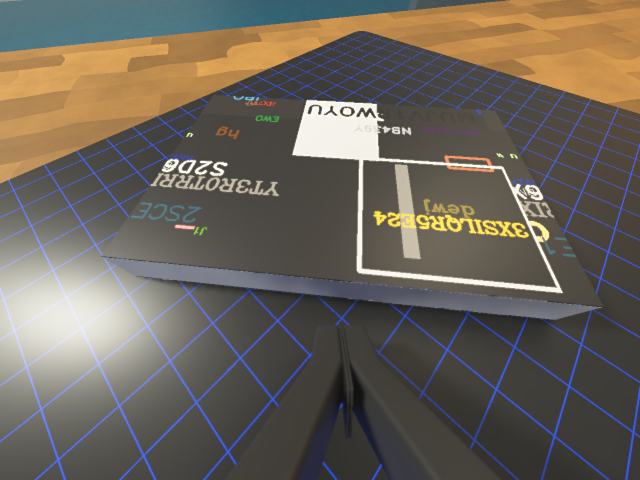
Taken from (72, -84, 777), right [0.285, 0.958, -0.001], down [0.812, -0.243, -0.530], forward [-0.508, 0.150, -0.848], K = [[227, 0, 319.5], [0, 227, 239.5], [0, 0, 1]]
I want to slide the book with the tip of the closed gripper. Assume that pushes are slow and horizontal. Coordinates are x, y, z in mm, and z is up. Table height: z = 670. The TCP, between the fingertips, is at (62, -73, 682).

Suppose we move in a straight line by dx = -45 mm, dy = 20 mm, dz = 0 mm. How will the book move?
It slides along with almost no turn.

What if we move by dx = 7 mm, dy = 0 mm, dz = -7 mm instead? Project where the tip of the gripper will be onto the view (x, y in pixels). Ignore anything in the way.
(345, 365)
